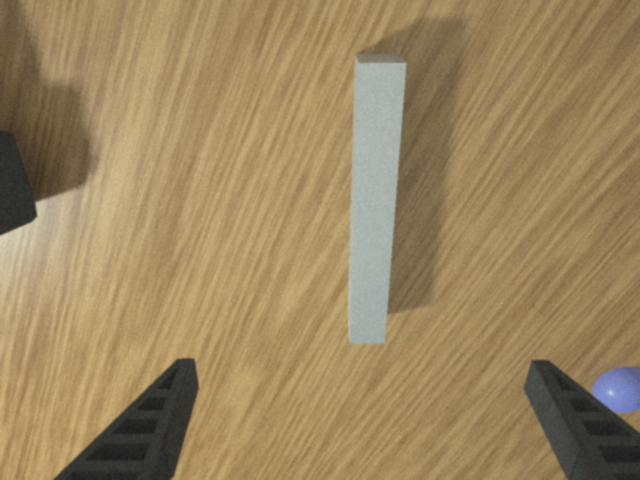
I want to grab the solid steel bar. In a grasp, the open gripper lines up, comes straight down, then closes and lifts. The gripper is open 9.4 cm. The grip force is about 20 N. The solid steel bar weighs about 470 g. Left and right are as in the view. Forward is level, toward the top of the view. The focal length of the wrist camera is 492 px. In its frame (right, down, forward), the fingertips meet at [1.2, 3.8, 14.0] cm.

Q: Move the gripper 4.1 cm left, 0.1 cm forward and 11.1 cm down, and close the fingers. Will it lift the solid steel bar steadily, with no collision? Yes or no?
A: No

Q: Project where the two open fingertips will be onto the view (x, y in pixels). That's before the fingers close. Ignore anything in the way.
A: [161, 204] and [357, 205]
